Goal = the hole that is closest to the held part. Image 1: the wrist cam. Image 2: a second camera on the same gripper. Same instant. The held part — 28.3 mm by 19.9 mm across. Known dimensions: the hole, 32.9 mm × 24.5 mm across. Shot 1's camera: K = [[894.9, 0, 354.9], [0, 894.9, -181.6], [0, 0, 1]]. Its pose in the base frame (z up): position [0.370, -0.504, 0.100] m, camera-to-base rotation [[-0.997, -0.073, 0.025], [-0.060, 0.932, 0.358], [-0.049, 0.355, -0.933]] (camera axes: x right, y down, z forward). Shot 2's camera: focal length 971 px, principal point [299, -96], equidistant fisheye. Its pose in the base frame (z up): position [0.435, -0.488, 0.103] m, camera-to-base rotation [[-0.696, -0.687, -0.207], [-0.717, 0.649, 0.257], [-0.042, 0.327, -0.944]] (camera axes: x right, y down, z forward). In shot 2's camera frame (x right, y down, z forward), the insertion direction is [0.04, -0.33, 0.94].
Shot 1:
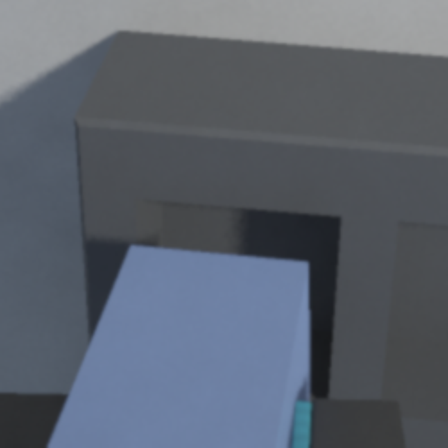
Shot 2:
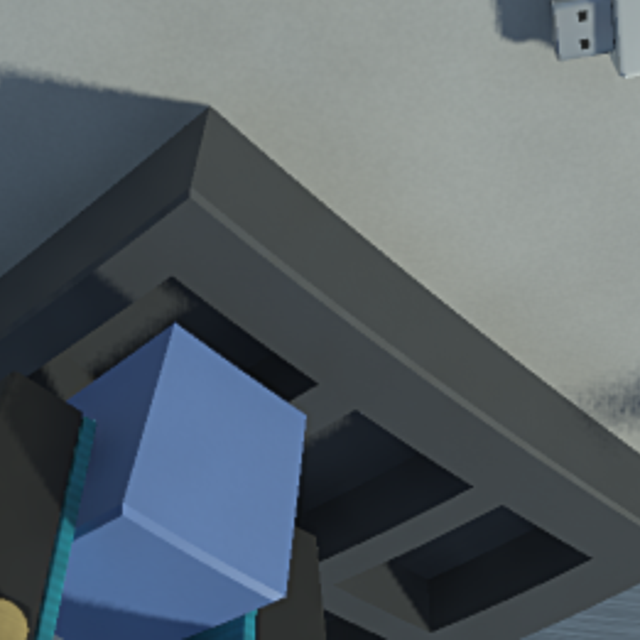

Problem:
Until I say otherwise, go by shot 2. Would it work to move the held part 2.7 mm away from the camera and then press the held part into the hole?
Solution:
No. Swing the held part's tail end 3° right, pivoting on its leading end. Roll it 2° clockwise, as seen from its tail end. Then make that move, and guide it straight in.
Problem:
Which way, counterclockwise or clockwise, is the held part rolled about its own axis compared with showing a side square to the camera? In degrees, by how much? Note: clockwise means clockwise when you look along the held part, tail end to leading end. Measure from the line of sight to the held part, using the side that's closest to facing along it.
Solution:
clockwise, 29°
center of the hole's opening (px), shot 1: [236, 310]
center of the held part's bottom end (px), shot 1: [225, 340]
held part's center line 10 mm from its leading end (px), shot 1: [202, 426]
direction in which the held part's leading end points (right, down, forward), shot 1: [0.10, -0.36, 0.93]
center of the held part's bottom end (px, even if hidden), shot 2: [165, 418]
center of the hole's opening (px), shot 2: [158, 390]
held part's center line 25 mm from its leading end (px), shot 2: [120, 584]
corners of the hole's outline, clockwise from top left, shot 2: [9, 387], [171, 275], [319, 384], [148, 480]
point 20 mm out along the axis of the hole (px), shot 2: [132, 513]
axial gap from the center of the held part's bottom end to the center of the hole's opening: 6.8 mm
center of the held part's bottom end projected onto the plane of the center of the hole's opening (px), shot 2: [173, 379]
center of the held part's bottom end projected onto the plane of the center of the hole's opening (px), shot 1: [235, 291]
